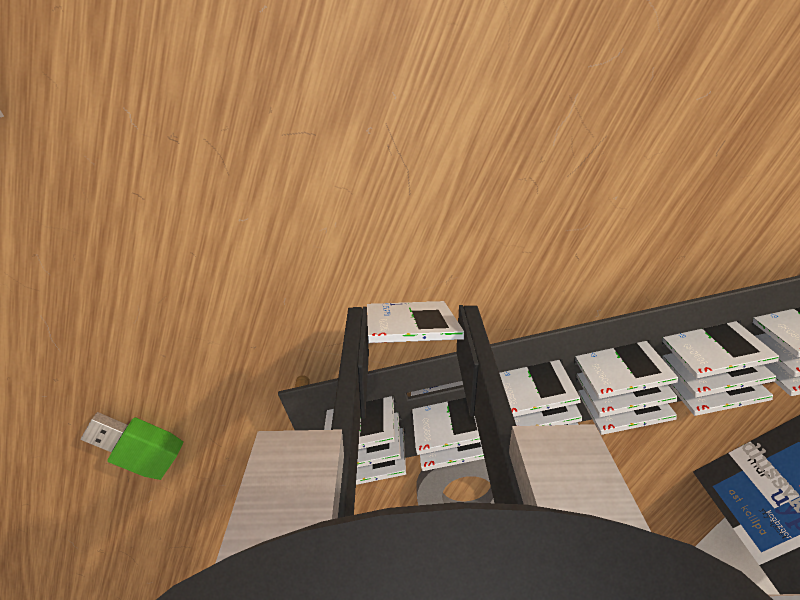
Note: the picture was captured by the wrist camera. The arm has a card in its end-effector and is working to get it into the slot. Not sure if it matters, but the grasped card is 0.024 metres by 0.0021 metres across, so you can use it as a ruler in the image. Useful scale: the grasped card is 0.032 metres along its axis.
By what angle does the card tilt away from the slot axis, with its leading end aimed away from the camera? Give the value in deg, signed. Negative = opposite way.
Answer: 14
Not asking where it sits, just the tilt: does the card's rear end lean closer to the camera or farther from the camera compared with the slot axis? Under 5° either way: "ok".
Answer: Closer
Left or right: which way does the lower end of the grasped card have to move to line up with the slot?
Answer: Right
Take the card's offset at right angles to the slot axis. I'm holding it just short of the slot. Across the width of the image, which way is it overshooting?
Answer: To the left.
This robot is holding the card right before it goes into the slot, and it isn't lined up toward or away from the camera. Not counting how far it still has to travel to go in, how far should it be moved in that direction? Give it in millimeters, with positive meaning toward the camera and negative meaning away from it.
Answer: -36.3 mm
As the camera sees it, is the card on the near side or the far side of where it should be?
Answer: the near side
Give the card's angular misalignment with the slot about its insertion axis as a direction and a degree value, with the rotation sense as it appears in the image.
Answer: clockwise 14 deg
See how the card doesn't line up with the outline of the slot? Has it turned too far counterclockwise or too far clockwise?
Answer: clockwise
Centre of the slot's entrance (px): (441, 389)
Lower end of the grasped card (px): (405, 305)
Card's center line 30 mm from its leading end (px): (415, 335)
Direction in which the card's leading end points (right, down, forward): [-0.07, -0.24, 0.97]
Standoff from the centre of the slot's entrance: 1.9 mm
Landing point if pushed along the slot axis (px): (405, 302)
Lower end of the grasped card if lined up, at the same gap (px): (442, 393)
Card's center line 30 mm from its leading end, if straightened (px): (411, 361)
